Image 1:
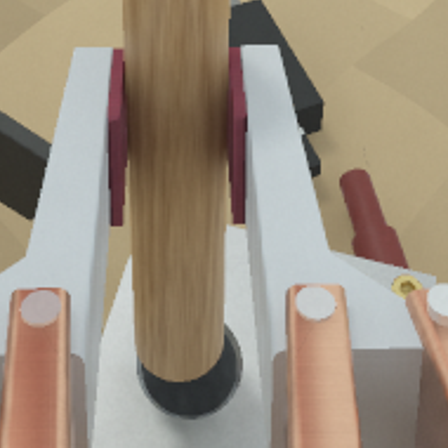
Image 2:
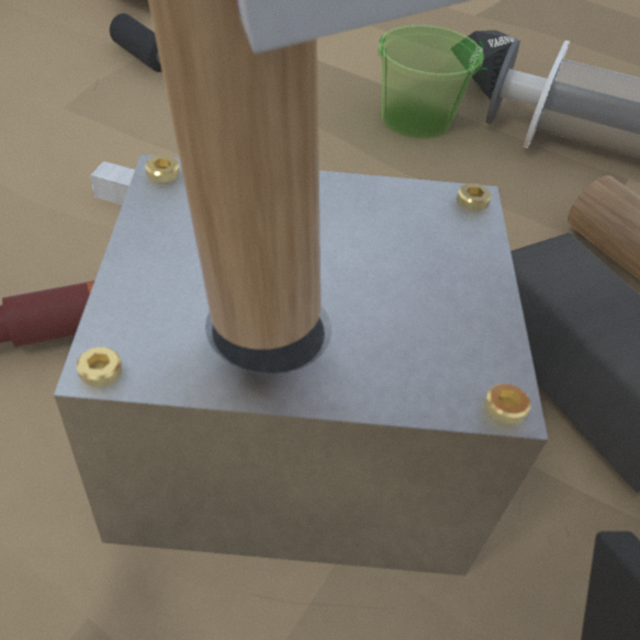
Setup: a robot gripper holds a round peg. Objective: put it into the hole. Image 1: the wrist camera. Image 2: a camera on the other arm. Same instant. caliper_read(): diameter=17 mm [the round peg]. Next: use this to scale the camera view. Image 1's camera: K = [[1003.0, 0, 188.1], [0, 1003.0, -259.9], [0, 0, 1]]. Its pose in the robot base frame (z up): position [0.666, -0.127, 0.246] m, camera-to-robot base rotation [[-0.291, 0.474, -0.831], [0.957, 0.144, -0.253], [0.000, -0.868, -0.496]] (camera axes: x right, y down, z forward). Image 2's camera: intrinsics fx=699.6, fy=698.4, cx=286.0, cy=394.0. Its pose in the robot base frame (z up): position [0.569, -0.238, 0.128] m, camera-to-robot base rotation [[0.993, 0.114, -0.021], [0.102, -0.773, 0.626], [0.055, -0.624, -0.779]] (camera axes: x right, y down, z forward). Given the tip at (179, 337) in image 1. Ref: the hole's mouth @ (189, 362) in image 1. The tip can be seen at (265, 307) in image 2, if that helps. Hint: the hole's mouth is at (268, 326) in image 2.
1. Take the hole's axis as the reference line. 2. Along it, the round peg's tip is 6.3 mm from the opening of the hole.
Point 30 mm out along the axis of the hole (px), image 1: (189, 267)
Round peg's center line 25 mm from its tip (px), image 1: (178, 243)
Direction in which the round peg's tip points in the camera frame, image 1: [0.00, 0.92, 0.40]
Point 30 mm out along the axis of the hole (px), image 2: (277, 162)
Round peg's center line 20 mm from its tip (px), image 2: (254, 198)
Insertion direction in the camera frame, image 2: [-0.06, 0.62, 0.78]
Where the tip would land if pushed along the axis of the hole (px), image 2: (264, 335)
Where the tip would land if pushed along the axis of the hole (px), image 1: (179, 356)

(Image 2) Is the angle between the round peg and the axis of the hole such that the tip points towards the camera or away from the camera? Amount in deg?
Away, 1°

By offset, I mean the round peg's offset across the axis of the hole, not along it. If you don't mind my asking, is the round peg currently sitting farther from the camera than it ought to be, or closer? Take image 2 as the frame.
closer

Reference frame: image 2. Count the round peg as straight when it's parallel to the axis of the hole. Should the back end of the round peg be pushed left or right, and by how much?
Right, 6°

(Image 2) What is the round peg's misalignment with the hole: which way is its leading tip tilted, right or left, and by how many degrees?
Right, 6 degrees

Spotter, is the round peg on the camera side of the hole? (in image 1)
No

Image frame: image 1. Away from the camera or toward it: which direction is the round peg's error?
Away from the camera.
